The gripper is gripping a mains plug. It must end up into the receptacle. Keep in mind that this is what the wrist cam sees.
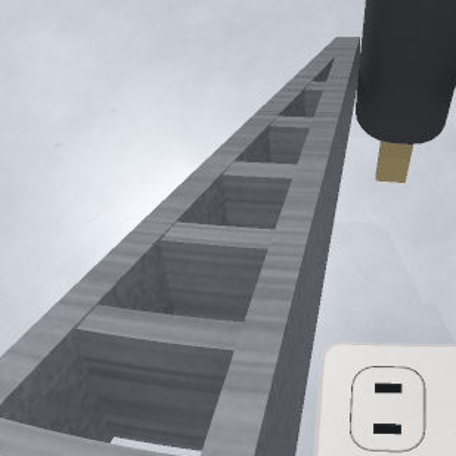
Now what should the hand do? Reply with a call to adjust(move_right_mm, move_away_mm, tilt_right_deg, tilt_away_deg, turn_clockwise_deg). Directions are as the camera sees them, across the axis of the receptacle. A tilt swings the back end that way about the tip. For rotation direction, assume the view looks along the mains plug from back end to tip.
adjust(-2.5, -35.9, -6, 0, 0)

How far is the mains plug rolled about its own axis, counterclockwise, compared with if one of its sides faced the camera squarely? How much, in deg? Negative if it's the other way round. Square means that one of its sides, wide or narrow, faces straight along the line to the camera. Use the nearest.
6.5
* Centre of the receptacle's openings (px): [387, 408]
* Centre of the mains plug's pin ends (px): [391, 155]
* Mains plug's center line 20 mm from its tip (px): [401, 97]
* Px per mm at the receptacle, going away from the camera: 3.2
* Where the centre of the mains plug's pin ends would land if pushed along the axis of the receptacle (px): [392, 298]
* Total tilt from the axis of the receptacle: 5.9°
